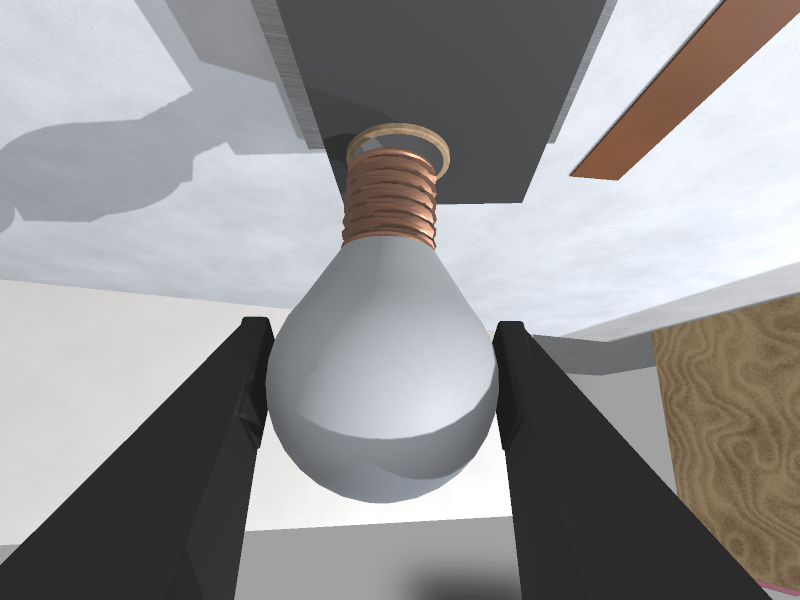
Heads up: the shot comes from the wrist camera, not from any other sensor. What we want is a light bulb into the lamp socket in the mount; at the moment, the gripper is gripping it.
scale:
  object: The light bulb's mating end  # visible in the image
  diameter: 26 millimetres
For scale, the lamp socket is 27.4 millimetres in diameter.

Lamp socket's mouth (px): [398, 163]
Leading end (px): [391, 173]
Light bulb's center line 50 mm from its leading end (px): [384, 344]
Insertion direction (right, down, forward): [0.01, -0.96, 0.30]
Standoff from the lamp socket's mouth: 6.4 mm
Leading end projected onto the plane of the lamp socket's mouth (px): [392, 154]
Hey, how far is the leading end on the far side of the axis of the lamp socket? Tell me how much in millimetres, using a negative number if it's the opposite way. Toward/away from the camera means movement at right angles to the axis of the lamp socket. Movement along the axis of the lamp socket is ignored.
-4.7
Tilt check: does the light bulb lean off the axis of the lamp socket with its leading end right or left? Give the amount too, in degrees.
Right, 1°
